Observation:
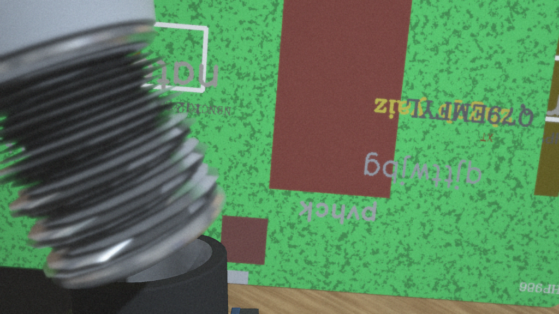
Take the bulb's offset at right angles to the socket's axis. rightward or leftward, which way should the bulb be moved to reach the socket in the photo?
rightward
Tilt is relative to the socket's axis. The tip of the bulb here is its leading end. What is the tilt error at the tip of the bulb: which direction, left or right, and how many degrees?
Right, 21°
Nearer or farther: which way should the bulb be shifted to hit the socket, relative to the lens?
Farther
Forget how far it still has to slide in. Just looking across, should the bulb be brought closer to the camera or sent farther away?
farther away
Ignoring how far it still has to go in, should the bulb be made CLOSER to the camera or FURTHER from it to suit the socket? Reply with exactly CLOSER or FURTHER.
FURTHER
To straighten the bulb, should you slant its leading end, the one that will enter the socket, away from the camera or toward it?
toward
